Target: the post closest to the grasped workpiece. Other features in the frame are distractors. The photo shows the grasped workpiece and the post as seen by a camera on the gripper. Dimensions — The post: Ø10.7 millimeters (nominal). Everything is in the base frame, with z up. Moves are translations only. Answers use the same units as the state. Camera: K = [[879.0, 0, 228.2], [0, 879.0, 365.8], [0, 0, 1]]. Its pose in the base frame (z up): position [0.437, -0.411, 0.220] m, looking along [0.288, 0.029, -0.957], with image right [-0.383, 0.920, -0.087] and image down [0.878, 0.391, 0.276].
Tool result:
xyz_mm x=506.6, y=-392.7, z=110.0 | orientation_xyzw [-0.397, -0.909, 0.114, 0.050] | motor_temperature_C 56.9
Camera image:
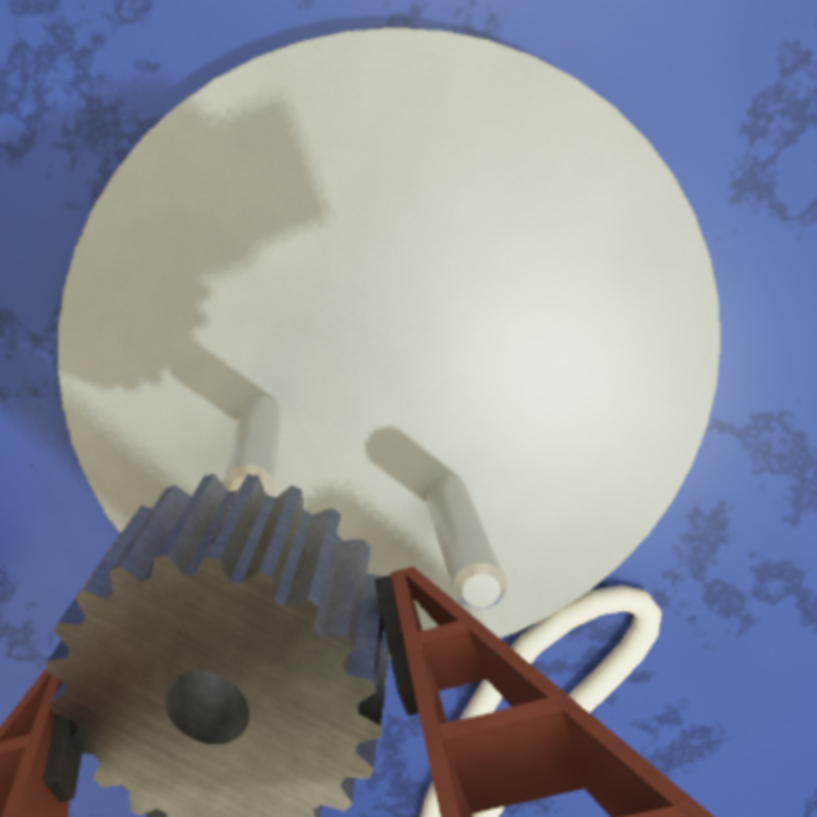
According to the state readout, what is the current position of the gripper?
x=506.6, y=-392.7, z=110.0
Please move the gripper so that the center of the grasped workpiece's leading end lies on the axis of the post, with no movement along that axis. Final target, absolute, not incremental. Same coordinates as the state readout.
x=509.5, y=-394.3, z=110.0
